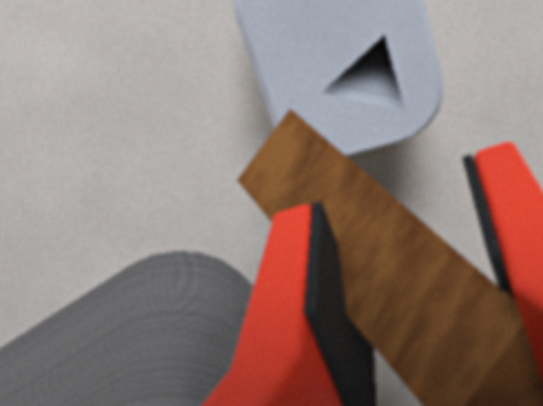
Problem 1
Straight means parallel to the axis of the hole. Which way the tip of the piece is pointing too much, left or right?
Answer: It points too much to the left.
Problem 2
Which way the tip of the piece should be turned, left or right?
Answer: It should be turned to the right.
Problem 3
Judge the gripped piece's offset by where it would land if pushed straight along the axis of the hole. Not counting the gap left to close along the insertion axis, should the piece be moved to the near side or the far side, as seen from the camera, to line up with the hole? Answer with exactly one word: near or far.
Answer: near
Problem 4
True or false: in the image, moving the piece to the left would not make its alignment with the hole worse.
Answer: False
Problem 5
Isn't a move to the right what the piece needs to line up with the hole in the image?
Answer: Yes
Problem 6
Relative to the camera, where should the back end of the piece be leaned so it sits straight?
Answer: Away from the camera
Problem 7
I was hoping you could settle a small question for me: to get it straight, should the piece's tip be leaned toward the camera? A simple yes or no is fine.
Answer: Yes
